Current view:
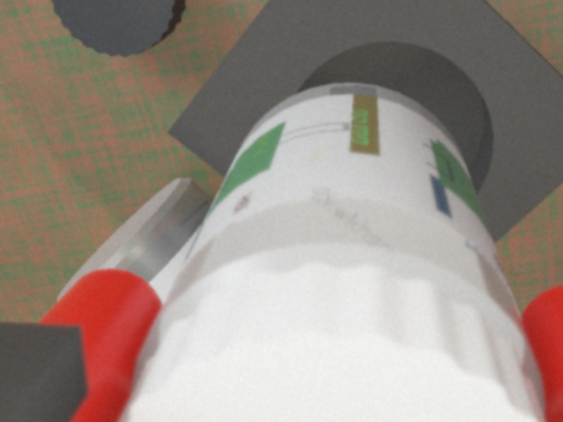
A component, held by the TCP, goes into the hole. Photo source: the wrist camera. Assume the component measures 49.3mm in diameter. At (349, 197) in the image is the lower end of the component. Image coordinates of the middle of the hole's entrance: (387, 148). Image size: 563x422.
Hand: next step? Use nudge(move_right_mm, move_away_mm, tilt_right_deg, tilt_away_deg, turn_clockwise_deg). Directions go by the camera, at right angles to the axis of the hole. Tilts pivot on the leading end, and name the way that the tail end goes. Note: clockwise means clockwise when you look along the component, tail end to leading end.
nudge(7.7, -0.2, -2, 0, 0)
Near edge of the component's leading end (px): (355, 90)
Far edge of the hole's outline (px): (379, 241)
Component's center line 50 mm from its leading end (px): (341, 338)
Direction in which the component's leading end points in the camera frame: [0.03, -0.46, 0.89]
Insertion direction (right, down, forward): [0.06, -0.45, 0.89]
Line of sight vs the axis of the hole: 20 deg
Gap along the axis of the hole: 31.2 mm
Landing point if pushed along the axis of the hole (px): (356, 147)
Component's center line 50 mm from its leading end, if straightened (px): (331, 337)
